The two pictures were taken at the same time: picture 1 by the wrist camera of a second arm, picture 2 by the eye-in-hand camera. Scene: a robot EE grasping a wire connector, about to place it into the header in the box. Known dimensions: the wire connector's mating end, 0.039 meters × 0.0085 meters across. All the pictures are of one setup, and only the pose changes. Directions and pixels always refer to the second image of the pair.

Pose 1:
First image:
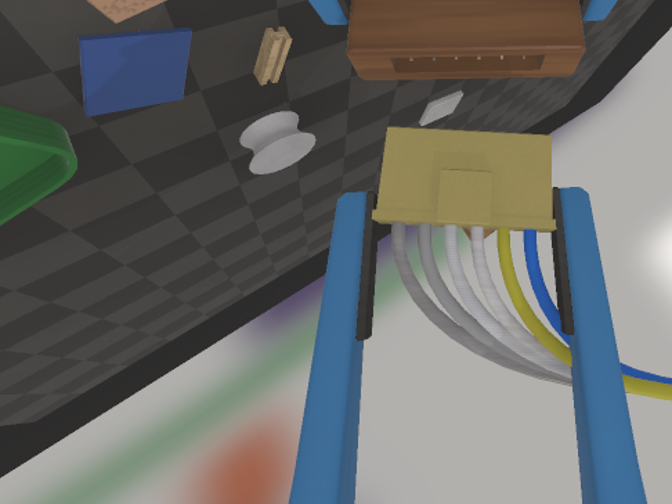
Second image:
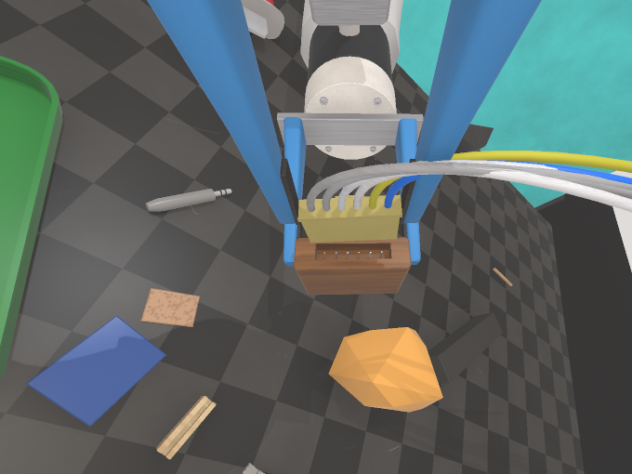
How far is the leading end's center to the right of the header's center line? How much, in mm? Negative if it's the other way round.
0
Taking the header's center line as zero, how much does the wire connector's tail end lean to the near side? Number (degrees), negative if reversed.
0
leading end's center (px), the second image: (353,232)
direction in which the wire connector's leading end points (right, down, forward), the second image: [0.04, 0.36, 0.93]

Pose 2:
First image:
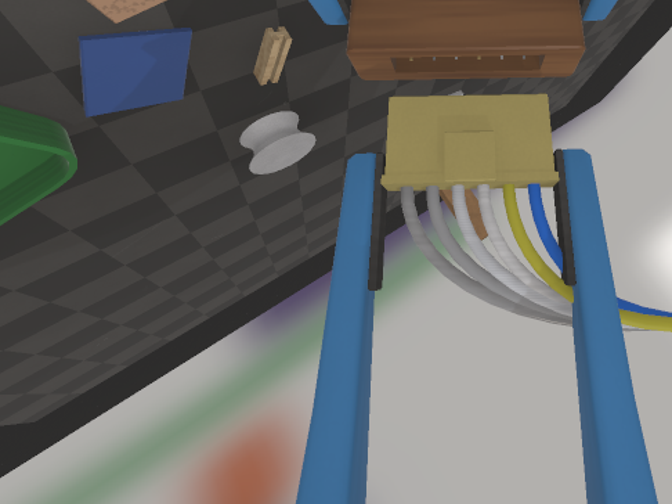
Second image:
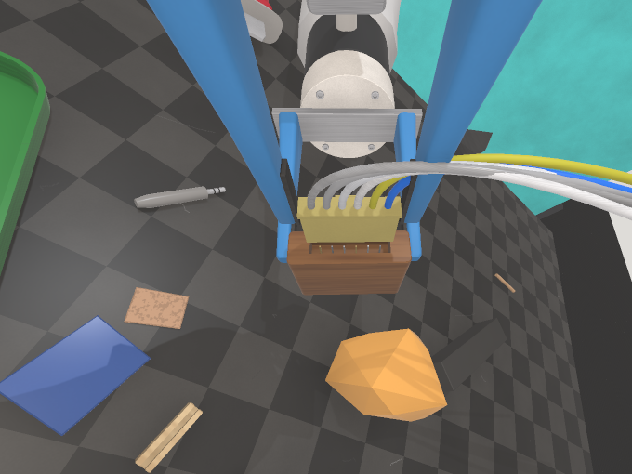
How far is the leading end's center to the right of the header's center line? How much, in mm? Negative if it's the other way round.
0
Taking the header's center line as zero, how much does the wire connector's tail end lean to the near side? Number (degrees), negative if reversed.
0
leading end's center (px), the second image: (350,234)
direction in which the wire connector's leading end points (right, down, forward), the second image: [-0.03, 0.40, 0.92]

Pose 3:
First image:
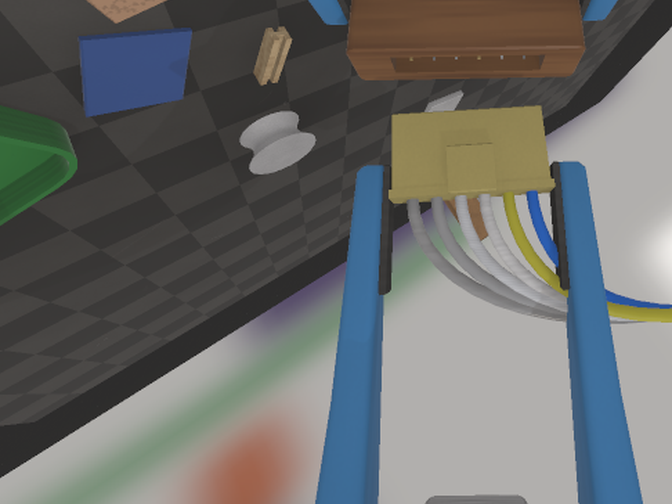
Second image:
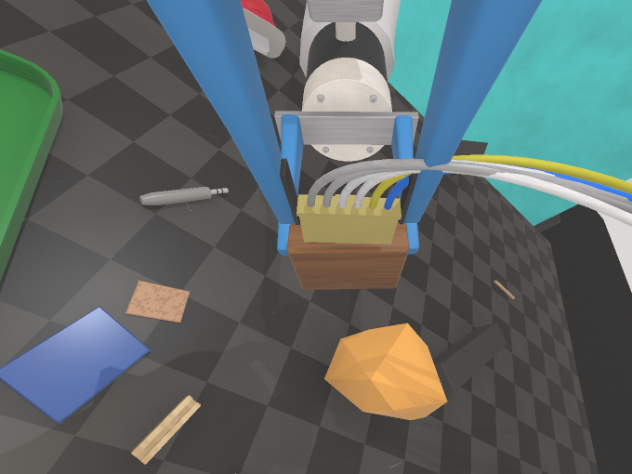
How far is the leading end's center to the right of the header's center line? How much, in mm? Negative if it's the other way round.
-1
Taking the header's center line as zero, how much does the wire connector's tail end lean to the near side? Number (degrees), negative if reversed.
0
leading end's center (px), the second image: (347,235)
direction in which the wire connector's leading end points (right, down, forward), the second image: [-0.08, 0.45, 0.89]

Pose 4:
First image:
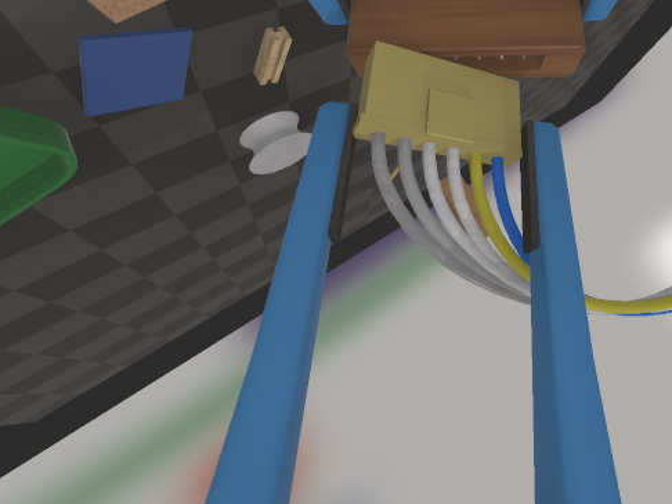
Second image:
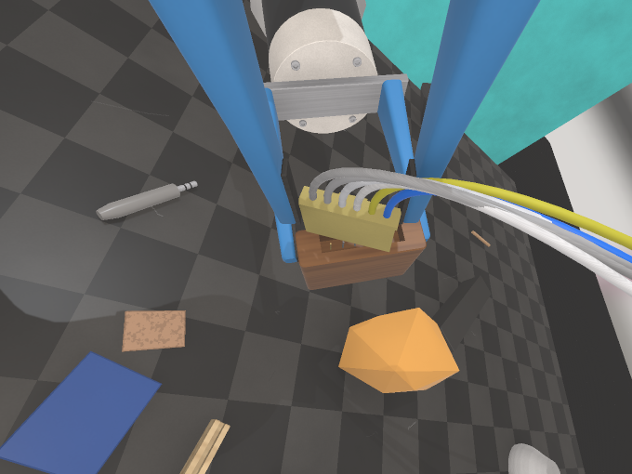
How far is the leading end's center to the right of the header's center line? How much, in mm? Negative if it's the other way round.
-6
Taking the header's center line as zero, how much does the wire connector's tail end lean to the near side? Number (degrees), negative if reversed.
-6
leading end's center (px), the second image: (349,234)
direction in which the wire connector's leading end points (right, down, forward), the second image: [-0.03, 0.40, 0.92]

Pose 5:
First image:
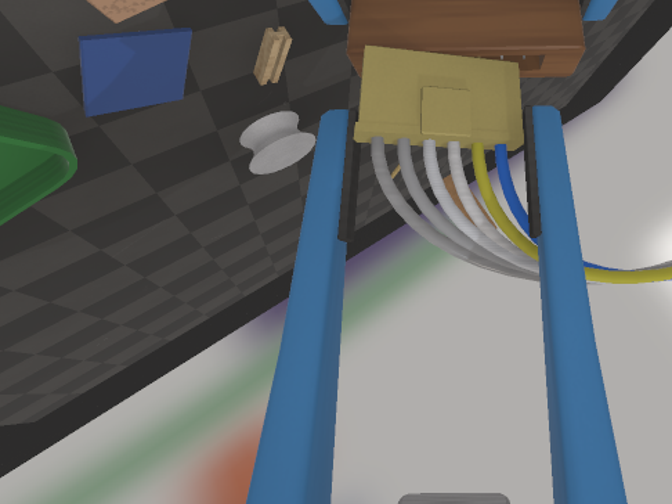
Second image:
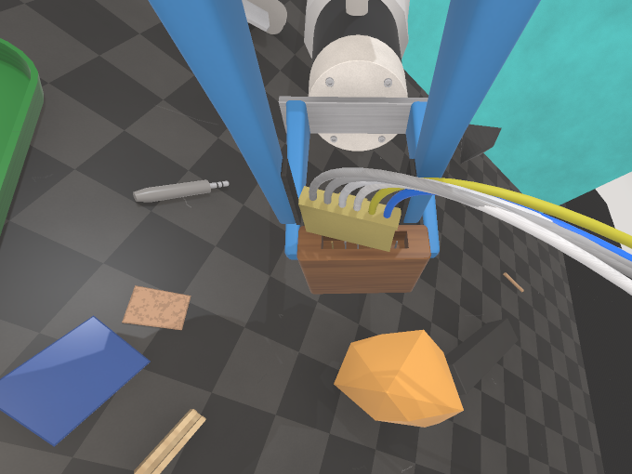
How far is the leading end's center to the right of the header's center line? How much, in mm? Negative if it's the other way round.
-7
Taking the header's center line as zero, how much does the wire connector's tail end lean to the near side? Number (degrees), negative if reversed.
0
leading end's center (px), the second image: (350,234)
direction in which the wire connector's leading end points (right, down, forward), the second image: [-0.03, 0.40, 0.92]
